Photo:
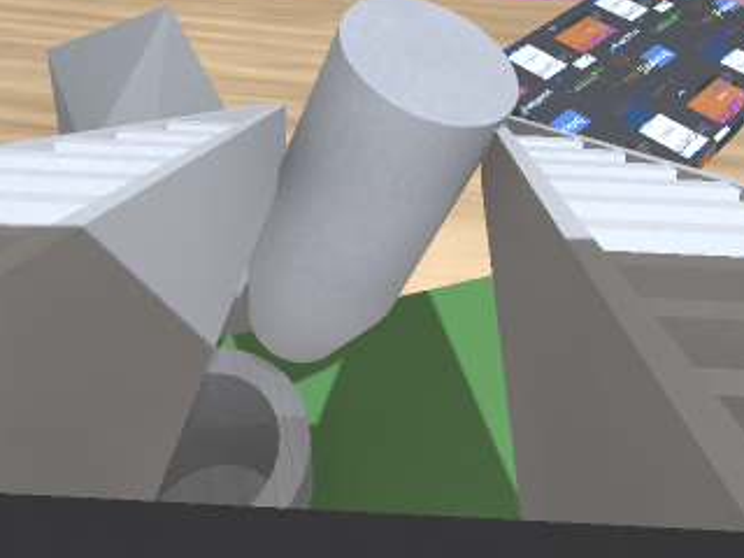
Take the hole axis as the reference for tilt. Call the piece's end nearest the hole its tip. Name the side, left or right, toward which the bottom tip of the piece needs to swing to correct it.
right
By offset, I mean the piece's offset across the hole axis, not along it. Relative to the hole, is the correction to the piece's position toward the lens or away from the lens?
Toward the lens
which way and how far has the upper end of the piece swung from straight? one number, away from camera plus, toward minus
-8°
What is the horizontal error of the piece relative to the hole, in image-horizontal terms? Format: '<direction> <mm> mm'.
right 16.6 mm
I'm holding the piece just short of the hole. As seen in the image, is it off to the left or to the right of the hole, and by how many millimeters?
To the right, 16.6 mm
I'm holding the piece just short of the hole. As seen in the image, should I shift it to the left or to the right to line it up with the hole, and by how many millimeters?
To the left, 16.6 mm
